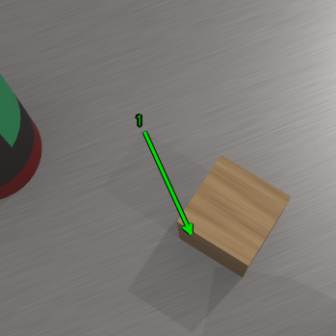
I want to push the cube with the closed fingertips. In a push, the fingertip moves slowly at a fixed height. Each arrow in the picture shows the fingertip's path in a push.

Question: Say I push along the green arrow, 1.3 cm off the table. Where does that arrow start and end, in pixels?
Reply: From (145, 132) to (190, 232)

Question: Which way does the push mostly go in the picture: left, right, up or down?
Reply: down

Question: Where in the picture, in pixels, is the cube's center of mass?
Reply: (232, 218)

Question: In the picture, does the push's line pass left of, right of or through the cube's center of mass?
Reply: Left of it

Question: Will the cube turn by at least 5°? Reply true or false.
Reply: true
